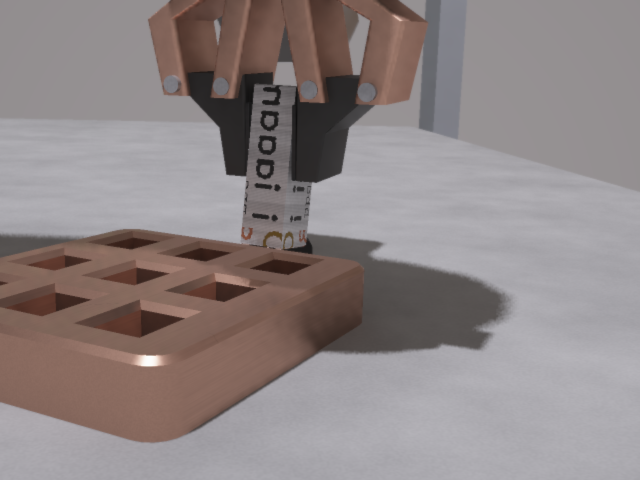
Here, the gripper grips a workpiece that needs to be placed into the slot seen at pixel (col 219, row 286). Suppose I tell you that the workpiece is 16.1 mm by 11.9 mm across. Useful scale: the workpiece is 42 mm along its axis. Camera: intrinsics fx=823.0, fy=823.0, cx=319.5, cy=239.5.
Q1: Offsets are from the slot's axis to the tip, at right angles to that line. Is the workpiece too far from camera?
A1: Yes
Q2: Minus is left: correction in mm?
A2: -14.4 mm
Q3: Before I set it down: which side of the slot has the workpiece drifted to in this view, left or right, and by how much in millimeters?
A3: Right, 14.4 millimeters
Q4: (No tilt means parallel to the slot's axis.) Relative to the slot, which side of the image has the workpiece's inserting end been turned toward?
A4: Left
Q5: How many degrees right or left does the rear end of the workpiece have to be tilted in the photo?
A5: 4° left.
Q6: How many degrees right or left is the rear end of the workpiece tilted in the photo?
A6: 4° right.
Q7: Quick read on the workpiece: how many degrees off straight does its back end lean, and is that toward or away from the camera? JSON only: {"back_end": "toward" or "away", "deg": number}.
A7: {"back_end": "away", "deg": 6}
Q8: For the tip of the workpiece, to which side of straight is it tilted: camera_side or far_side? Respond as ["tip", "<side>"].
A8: ["tip", "camera_side"]
